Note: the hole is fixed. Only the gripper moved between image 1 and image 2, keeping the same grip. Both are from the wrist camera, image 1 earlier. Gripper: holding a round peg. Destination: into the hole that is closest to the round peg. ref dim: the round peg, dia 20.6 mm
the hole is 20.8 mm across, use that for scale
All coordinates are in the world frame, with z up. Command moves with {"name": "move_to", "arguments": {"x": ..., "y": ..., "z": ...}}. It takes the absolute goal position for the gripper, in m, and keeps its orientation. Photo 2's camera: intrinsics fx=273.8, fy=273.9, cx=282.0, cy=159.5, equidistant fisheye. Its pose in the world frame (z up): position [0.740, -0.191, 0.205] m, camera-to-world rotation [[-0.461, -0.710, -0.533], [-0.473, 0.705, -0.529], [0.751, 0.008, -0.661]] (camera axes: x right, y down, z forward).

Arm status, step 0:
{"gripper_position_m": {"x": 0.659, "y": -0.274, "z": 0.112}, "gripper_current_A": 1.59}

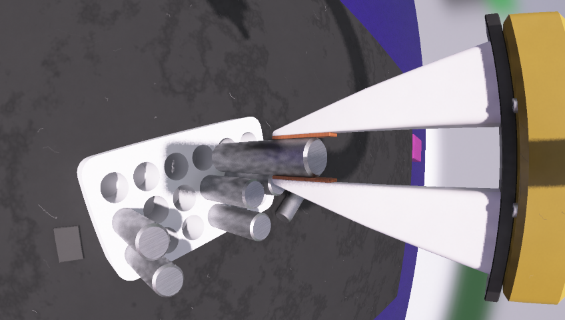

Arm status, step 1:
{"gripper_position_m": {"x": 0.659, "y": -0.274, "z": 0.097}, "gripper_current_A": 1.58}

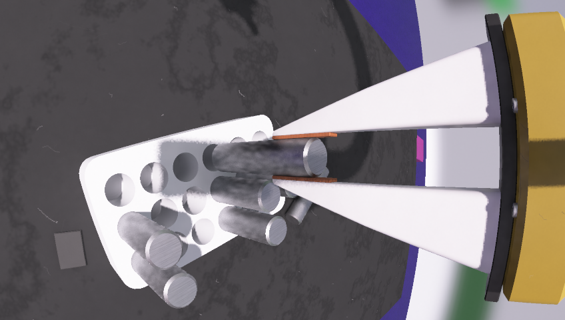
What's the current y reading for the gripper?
-0.274
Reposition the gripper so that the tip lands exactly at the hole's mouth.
{"name": "move_to", "arguments": {"x": 0.659, "y": -0.274, "z": 0.086}}
